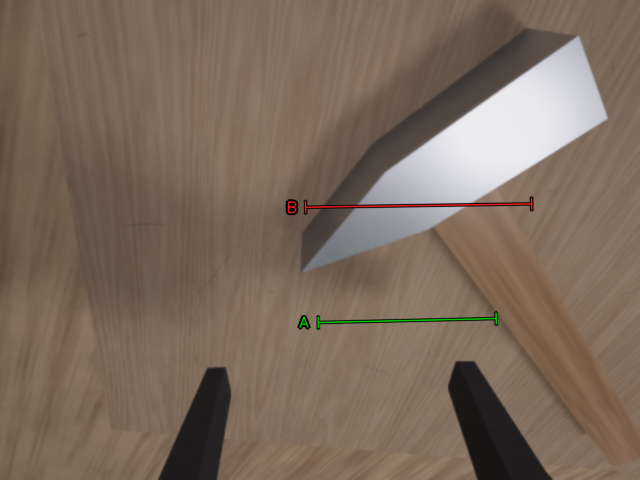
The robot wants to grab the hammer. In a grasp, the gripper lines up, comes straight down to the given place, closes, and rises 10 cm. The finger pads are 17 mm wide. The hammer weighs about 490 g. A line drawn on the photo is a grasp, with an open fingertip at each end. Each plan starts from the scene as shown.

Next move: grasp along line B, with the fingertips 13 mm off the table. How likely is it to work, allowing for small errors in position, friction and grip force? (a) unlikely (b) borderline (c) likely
a

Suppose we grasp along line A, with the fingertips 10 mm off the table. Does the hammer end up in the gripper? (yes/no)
no

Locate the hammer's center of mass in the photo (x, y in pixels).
(464, 192)
